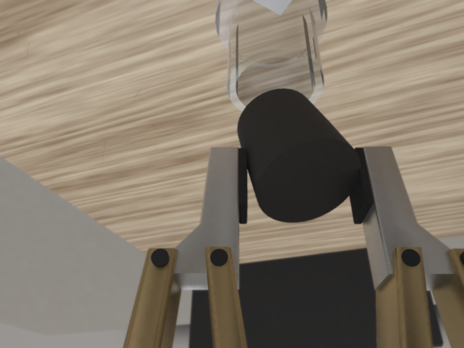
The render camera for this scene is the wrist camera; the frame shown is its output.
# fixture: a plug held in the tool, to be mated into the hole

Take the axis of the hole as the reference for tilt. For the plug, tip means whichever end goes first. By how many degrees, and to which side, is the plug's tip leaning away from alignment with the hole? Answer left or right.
16 degrees, left
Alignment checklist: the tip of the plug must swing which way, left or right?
right
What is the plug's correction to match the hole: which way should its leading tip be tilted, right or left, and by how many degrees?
Right, 16 degrees
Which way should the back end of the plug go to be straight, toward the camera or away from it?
Away from the camera, by 15°.
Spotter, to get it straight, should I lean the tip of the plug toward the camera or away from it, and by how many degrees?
Toward the camera, 15°
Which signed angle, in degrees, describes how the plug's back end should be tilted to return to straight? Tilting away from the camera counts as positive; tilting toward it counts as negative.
+15°
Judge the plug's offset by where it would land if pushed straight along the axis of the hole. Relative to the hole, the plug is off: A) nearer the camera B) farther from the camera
A
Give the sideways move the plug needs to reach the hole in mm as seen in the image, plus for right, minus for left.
+1 mm
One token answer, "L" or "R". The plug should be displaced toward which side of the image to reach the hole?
R
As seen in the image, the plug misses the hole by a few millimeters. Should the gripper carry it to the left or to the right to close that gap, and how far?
To the right, 1 mm
